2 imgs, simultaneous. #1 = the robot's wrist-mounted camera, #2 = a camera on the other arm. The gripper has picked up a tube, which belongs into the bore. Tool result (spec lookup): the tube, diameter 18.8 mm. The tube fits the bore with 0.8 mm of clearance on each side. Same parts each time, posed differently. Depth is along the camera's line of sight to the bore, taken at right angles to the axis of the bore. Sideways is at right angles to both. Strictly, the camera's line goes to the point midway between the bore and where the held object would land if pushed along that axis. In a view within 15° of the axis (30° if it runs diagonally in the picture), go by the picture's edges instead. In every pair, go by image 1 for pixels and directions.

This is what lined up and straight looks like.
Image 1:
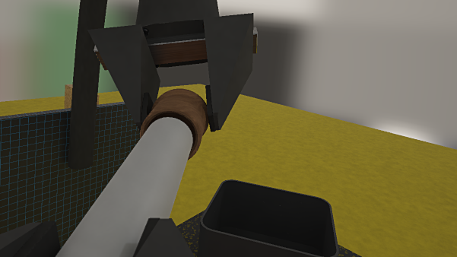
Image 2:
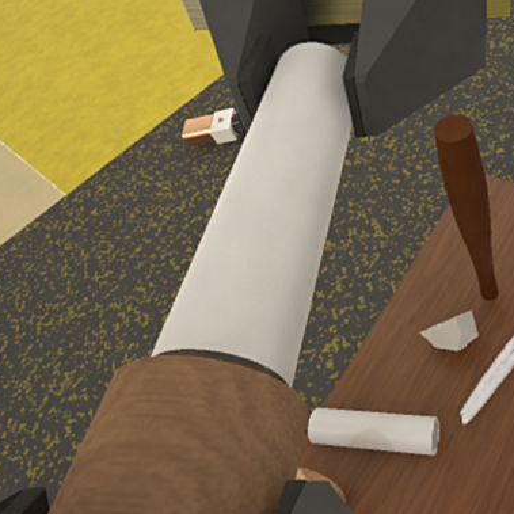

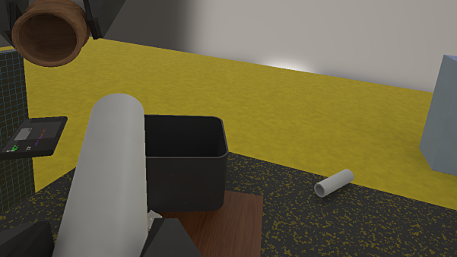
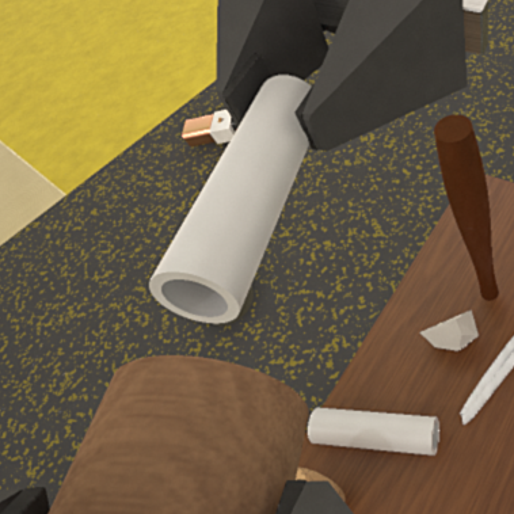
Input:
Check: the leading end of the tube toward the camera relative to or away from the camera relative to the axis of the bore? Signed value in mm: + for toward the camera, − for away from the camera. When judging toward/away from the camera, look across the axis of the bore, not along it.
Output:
-12.7

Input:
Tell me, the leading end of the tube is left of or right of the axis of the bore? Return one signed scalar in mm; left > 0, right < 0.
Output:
-31.0

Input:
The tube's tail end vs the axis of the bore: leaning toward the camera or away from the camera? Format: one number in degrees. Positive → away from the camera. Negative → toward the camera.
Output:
3
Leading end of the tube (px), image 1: (118, 115)

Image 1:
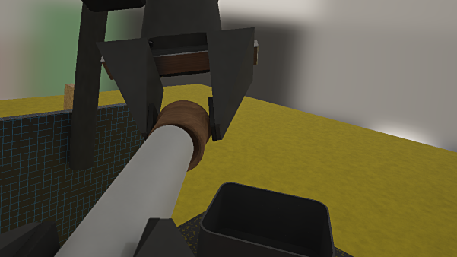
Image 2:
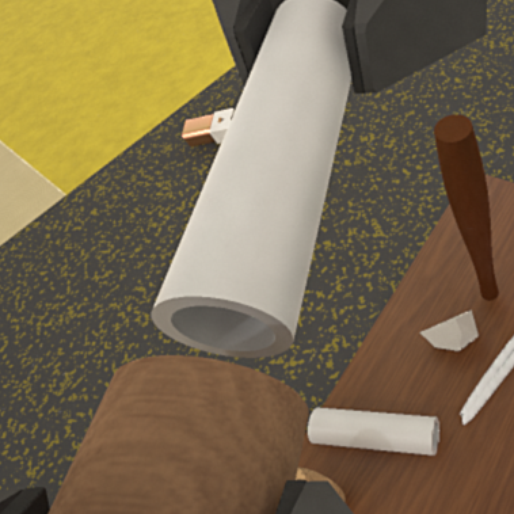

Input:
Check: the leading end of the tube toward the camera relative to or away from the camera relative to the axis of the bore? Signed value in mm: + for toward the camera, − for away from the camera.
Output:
3.5

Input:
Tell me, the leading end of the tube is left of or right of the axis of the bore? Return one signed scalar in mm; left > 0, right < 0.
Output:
1.9

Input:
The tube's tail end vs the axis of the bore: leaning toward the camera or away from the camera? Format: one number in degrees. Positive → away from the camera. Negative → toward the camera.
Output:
-3
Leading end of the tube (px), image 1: (170, 147)
